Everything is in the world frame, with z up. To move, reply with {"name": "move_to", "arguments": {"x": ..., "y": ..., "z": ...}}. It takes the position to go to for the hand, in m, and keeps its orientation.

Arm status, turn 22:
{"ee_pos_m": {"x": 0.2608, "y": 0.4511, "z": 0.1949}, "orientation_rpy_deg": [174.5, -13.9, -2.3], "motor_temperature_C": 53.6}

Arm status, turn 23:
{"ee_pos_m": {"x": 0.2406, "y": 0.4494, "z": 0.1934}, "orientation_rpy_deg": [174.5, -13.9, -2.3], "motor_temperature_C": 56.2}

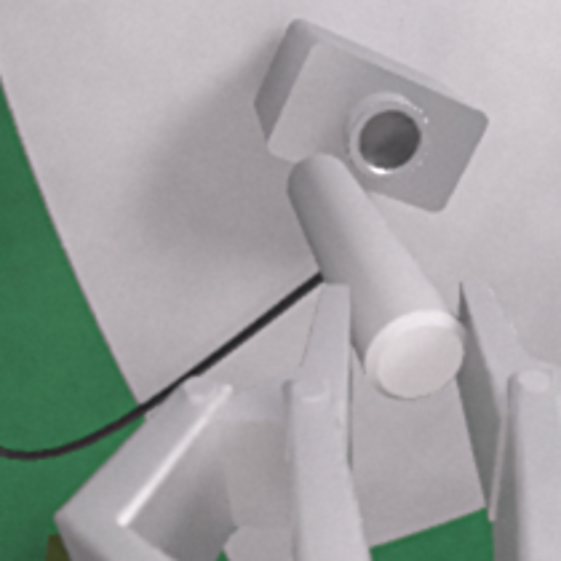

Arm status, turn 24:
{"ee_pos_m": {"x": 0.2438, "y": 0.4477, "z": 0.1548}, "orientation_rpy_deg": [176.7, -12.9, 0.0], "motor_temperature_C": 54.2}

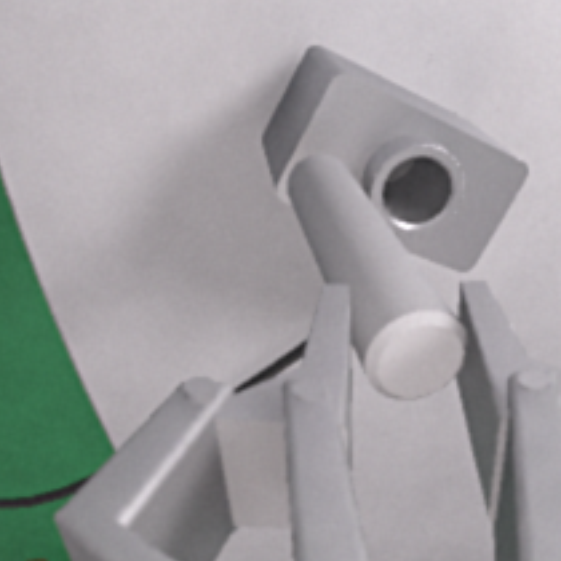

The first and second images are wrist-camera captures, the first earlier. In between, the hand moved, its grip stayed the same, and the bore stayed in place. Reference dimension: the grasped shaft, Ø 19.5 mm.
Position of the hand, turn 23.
{"x": 0.2406, "y": 0.4494, "z": 0.1934}
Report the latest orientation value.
[176.7, -12.9, 0.0]
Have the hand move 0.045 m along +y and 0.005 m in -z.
{"name": "move_to", "arguments": {"x": 0.2438, "y": 0.4927, "z": 0.1498}}
